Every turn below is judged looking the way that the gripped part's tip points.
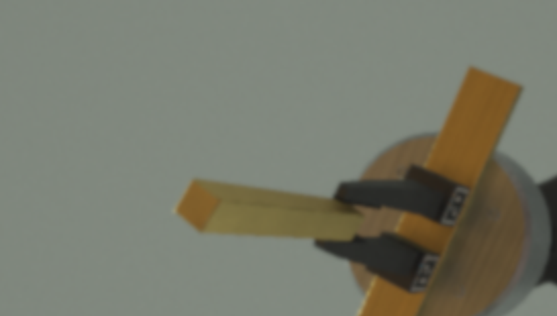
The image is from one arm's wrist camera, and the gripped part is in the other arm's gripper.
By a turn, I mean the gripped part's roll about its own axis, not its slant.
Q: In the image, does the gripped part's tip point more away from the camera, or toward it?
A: toward

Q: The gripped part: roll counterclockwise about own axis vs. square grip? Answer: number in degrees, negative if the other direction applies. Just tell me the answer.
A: 10
